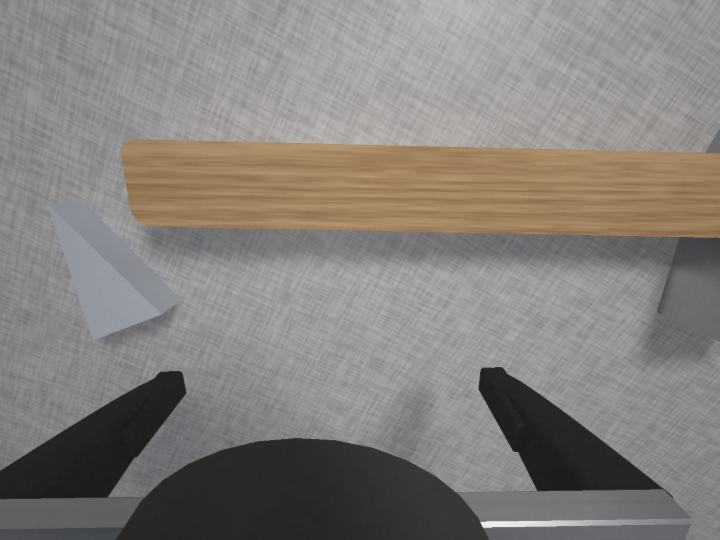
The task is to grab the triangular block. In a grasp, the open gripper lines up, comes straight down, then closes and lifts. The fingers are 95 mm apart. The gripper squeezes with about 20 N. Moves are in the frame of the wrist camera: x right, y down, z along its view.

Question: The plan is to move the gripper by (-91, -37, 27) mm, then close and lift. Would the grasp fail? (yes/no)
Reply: no
